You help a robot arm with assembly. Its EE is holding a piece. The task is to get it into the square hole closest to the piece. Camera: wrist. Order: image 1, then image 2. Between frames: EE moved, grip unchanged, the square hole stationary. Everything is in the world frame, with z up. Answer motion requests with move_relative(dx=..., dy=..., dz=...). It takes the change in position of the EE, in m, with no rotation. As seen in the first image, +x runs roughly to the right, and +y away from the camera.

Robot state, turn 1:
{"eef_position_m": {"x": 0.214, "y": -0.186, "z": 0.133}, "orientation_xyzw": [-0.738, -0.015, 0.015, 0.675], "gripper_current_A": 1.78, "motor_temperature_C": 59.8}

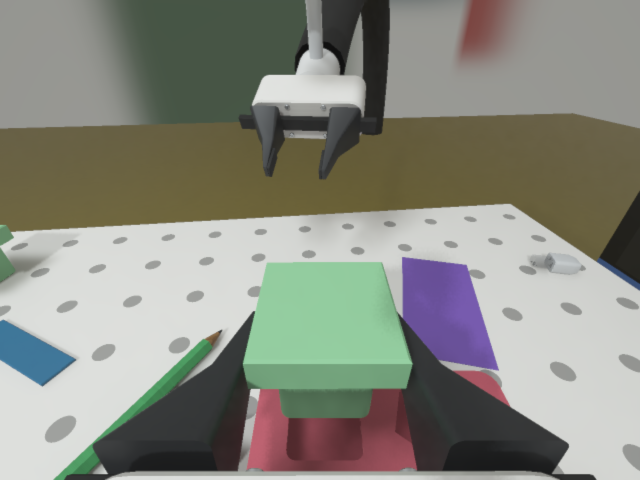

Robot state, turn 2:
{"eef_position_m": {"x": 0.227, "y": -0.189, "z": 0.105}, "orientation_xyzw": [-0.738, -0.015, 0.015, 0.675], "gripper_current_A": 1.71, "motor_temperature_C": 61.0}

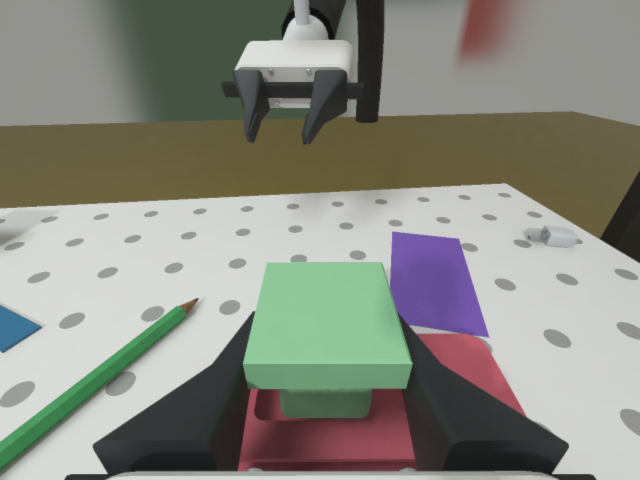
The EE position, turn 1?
{"x": 0.214, "y": -0.186, "z": 0.133}

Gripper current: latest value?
1.71 A
